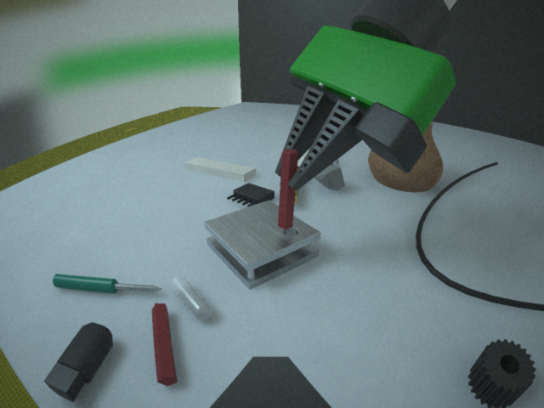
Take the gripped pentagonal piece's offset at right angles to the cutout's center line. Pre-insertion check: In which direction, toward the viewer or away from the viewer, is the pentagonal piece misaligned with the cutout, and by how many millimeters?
Toward the viewer, 4 mm

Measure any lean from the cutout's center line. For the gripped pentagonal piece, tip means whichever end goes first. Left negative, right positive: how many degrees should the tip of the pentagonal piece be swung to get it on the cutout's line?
3°

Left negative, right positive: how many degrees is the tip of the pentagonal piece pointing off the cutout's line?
-3°

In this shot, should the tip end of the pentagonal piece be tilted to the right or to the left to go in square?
It should be tilted to the right.

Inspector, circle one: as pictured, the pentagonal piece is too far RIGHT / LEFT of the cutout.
Left
